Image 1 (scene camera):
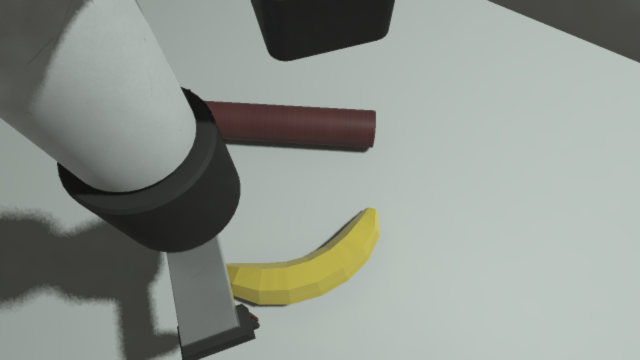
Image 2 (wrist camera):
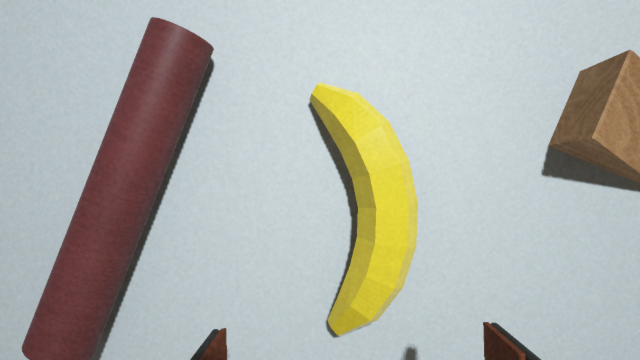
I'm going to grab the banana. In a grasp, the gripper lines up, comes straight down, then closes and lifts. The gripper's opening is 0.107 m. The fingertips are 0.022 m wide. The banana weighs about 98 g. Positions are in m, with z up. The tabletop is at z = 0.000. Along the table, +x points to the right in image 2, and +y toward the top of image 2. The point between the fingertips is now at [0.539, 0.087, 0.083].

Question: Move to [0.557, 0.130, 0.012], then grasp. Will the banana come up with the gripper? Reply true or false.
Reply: true

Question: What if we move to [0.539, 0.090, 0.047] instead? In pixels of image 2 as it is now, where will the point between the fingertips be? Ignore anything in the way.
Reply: [349, 314]

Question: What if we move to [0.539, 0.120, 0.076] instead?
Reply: [353, 268]
